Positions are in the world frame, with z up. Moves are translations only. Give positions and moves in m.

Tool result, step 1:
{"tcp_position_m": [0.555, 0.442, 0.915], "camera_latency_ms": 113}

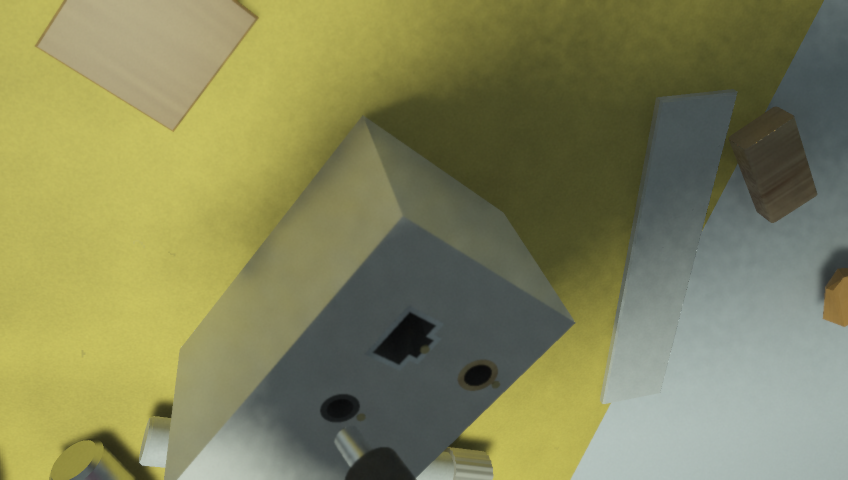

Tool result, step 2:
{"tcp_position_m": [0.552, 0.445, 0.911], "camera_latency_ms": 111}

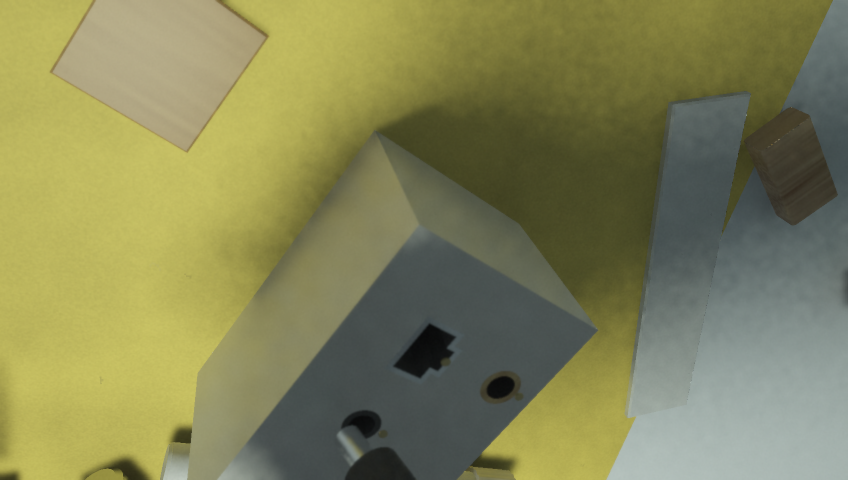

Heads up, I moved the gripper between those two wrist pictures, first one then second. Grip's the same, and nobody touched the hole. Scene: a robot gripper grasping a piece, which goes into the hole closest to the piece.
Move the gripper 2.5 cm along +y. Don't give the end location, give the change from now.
[0.000, 0.025, 0.000]
